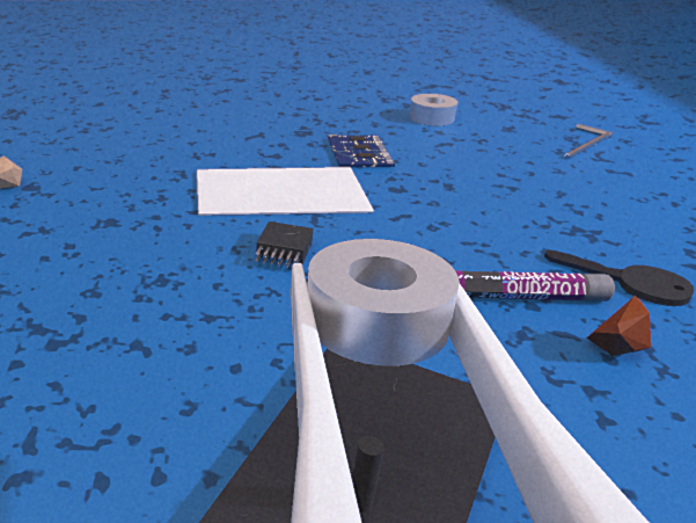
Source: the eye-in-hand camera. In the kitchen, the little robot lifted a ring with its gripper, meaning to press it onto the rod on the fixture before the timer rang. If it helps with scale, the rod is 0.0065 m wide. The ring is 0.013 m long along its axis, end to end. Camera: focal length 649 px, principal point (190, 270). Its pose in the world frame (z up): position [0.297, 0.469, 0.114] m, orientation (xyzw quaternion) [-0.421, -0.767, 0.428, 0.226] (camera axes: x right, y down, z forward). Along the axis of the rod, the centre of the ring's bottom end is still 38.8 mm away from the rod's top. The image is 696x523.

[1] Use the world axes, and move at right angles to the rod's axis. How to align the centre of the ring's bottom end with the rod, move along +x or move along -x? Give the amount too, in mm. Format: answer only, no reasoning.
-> -x, 2.2 mm
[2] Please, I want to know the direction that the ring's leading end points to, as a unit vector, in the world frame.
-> [0.01, 0.04, -1.00]
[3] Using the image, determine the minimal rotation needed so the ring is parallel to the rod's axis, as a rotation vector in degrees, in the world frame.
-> [-2, 1, 0]
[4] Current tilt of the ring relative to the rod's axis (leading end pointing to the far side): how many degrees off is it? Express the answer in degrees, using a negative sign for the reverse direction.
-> -1.3
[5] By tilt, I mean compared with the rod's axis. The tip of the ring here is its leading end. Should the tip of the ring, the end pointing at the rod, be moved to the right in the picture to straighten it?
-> No
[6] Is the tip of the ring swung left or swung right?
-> It's swung right.
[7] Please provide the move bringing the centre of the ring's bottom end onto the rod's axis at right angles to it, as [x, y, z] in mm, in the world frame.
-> [-2.2, 3.5, 0.0]
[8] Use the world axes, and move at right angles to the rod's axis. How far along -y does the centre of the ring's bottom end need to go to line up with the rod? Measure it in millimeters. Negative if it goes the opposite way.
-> -3.5
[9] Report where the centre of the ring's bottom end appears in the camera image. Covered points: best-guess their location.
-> (375, 323)
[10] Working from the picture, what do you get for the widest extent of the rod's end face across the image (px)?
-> 27 px
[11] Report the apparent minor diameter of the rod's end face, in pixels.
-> 18 px
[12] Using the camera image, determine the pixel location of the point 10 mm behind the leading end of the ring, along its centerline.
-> (380, 285)
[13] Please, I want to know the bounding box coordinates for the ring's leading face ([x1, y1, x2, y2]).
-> [305, 286, 448, 366]
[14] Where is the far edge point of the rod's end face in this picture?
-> (372, 436)
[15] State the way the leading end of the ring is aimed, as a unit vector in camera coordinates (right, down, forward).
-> [0.04, 0.86, 0.51]
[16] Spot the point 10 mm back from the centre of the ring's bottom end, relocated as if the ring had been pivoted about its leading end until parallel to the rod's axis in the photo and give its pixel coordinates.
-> (381, 285)
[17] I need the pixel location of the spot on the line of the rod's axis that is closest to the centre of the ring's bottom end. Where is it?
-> (394, 323)
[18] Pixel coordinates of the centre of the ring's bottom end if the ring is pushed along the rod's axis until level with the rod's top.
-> (354, 445)
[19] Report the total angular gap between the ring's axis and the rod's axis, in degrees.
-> 2.2°
